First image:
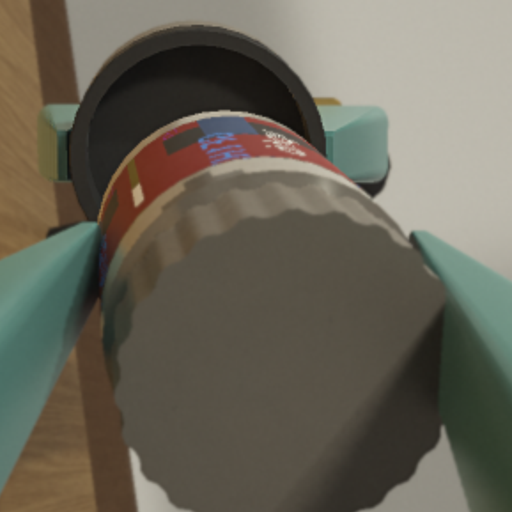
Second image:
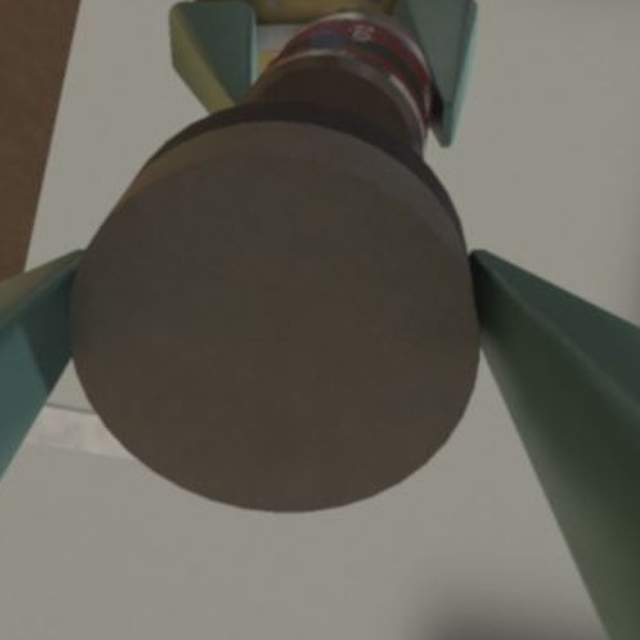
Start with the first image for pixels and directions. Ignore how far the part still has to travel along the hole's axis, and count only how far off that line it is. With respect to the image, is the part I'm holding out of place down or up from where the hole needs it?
down

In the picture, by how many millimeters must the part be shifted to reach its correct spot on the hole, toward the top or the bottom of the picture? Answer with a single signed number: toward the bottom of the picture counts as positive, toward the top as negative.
-1.1 mm

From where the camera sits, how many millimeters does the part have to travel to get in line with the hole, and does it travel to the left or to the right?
1.9 mm, to the left

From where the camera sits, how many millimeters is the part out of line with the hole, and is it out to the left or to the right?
1.9 mm, to the right

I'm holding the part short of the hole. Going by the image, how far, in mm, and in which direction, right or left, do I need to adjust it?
1.9 mm, left

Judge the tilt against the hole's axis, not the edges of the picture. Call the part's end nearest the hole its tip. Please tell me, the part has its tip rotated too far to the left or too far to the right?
Too far to the left.

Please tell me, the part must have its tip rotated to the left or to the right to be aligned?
To the right.

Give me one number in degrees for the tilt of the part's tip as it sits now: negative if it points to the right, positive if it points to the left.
+5°
